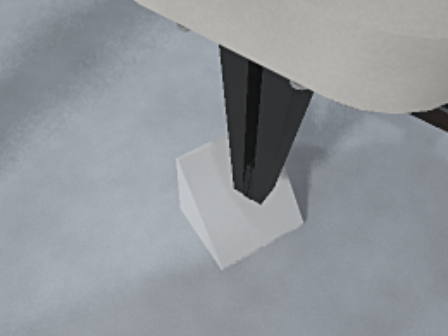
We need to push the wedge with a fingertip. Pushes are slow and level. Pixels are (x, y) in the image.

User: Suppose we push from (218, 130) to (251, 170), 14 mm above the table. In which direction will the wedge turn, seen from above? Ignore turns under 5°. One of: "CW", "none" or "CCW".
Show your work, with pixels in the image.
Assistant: In the image, it goes mostly down.
The center of mass is at (236, 192).
The push's line passes right of the center of mass.
Pushing down, right of the center of mass, turns it clockwise.
Answer: CW
